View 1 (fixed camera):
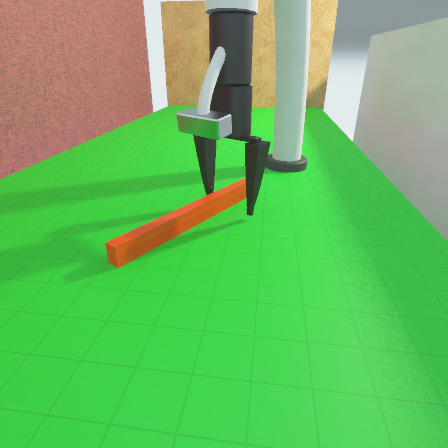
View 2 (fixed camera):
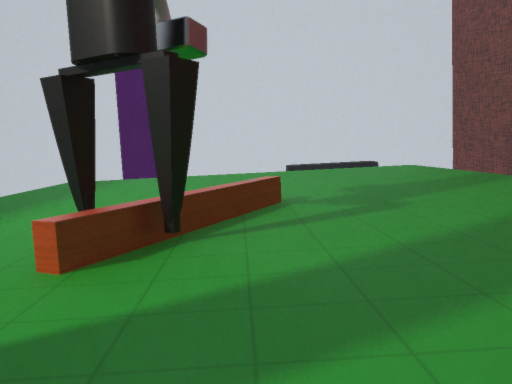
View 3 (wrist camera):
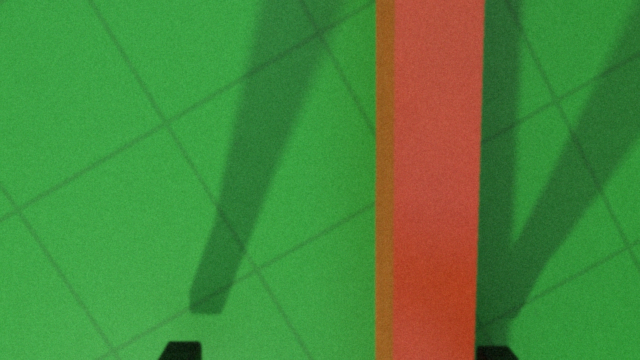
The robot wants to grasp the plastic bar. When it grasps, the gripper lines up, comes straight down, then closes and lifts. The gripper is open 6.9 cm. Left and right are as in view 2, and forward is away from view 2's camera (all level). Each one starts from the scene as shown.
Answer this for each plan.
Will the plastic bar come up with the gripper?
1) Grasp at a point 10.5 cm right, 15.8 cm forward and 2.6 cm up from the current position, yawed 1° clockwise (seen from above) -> No
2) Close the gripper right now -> Yes
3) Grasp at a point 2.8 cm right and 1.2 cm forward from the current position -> Yes
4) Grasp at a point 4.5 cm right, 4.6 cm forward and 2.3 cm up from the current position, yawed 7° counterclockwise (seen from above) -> No
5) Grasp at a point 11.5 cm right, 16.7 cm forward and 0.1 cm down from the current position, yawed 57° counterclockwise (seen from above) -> No
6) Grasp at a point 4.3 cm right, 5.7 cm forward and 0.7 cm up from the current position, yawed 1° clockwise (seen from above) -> Yes
